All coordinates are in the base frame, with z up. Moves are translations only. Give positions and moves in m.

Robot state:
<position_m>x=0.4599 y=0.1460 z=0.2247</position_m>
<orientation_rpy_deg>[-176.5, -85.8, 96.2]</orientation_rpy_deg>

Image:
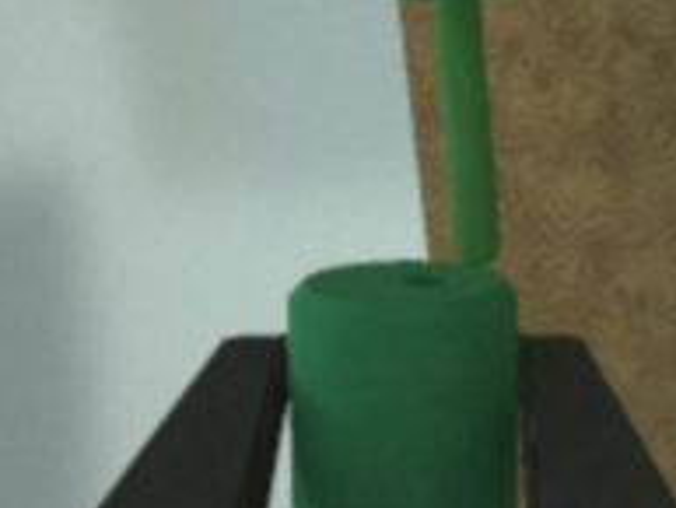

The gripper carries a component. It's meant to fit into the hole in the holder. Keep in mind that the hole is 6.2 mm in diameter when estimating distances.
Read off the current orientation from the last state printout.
[-176.5, -85.8, 96.2]
